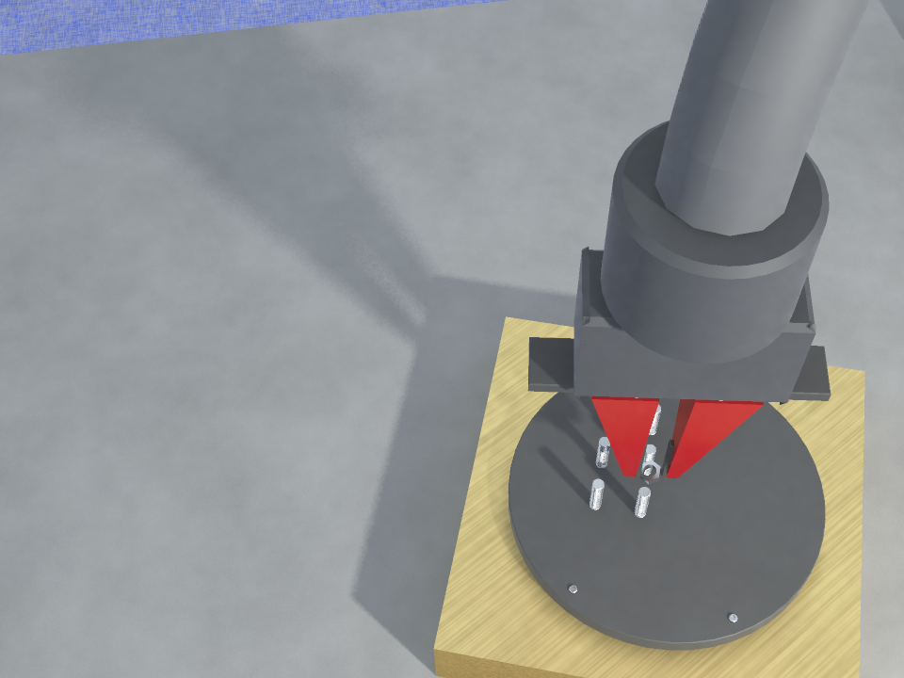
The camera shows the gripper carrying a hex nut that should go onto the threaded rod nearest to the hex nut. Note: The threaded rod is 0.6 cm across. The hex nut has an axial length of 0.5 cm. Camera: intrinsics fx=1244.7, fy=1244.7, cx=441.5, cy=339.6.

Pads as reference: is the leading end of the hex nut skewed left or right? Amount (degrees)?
12.1 degrees right
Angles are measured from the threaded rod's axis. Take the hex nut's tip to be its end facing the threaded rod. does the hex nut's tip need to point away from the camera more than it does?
no
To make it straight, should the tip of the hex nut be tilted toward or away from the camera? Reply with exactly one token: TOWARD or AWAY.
TOWARD
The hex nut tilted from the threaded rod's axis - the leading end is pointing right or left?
right
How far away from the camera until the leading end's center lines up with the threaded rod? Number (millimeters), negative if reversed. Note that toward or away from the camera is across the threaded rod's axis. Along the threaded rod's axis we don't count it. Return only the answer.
-2.9
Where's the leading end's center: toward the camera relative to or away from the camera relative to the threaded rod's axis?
away
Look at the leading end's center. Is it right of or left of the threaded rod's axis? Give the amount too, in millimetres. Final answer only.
0.9 mm right
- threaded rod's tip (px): (644, 491)
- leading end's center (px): (650, 474)
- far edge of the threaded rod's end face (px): (646, 486)
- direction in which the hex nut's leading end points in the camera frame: [0.24, 0.43, 0.87]
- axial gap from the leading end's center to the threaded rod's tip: 13.4 mm
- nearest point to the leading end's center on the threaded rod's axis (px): (647, 478)
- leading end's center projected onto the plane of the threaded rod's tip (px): (647, 487)
